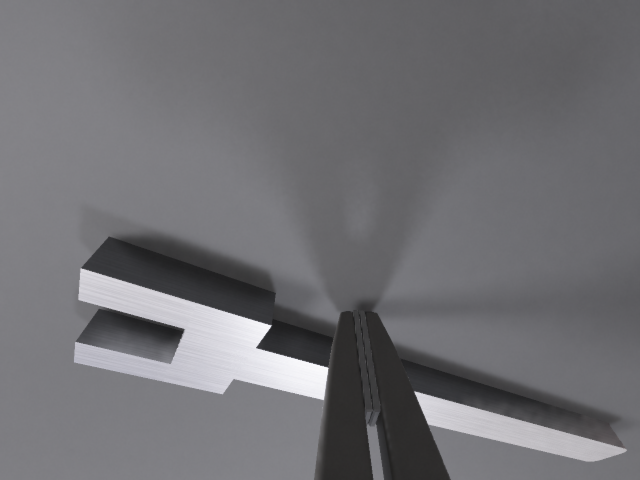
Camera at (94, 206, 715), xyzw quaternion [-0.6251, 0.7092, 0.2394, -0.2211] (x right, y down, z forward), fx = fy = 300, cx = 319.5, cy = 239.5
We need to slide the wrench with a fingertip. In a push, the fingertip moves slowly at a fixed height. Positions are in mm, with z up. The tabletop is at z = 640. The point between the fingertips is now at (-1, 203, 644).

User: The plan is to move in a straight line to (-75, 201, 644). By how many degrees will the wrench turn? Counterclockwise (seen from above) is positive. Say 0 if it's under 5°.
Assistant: 17
